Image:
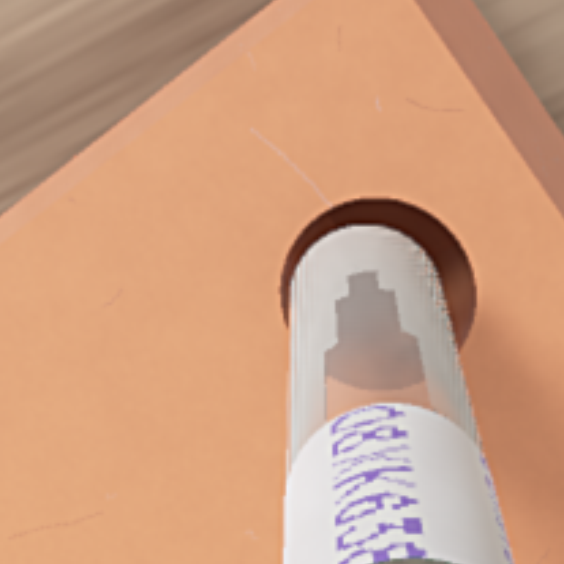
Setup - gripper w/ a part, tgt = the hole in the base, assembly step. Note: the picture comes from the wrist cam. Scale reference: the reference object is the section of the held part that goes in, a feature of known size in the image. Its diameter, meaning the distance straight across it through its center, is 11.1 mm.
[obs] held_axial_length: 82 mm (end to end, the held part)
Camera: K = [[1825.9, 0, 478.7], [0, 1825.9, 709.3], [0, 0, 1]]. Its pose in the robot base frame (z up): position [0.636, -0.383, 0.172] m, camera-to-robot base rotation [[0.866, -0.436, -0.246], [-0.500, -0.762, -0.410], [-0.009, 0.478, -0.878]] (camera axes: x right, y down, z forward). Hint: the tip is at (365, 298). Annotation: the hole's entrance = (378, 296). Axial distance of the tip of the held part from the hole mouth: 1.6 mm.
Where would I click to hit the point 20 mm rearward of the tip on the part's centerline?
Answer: (375, 383)
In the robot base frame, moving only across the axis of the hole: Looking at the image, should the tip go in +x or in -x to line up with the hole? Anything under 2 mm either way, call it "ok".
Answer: ok
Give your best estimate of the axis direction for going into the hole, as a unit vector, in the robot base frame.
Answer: [0.00, 0.00, -1.00]
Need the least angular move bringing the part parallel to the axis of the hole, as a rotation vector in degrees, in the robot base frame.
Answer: [-2, -5, 0]
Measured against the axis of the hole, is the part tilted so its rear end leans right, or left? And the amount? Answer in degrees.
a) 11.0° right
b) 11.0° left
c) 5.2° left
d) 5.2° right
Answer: d
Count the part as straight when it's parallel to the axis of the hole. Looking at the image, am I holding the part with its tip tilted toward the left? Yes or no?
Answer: Yes
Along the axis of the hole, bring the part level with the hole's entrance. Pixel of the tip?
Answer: (367, 292)
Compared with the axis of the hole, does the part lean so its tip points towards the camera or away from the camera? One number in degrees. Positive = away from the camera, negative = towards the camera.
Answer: +1.9
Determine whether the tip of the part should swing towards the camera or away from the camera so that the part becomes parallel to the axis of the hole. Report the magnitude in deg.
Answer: 1.9° towards
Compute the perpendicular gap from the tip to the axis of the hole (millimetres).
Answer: 0.9
